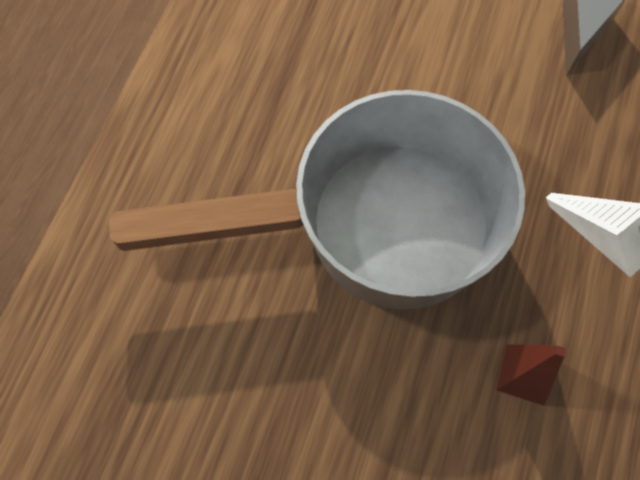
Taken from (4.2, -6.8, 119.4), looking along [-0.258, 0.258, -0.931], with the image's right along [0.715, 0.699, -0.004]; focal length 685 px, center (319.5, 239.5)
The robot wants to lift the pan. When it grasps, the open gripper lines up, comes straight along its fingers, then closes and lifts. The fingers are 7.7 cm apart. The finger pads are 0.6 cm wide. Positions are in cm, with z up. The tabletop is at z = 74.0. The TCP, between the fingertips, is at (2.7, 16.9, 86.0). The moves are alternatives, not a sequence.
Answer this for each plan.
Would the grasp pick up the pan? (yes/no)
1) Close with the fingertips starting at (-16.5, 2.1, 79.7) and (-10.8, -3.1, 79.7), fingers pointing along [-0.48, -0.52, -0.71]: no
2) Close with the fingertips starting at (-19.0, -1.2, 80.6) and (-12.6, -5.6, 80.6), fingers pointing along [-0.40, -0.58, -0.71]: no
